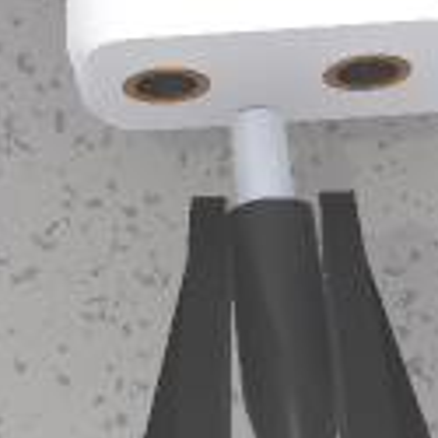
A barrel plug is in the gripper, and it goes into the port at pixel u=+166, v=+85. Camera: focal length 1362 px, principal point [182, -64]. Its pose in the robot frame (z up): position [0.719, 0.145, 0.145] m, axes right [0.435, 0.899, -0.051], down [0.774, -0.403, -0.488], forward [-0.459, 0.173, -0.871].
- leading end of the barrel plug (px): [255, 113]
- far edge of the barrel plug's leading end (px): [255, 122]
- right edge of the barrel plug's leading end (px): [274, 111]
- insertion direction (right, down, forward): [-0.05, -0.87, 0.49]
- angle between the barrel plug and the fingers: 33 degrees
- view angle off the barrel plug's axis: 64 degrees
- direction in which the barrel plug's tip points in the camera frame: [-0.08, -0.82, 0.56]
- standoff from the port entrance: 1.1 mm
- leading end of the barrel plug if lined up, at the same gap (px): [166, 96]
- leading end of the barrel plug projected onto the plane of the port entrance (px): [254, 103]
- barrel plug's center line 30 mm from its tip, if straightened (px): [279, 423]
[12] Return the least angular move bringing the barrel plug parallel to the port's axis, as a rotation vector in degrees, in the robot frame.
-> [2, 4, -2]
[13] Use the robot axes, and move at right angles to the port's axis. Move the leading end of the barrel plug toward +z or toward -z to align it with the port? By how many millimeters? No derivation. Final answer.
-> +z, 6.1 mm
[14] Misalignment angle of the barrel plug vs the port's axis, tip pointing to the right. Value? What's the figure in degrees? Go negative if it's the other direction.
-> -2
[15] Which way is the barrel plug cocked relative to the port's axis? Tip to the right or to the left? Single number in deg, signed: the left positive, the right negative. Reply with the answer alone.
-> +2
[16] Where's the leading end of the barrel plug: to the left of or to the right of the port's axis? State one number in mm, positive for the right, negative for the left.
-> +8.7
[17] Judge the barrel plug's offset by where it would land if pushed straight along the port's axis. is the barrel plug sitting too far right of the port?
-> yes
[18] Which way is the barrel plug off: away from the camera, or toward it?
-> away
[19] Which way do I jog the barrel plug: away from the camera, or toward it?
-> toward
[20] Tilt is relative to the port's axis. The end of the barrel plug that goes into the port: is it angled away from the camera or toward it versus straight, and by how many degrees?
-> Away from the camera, 5°
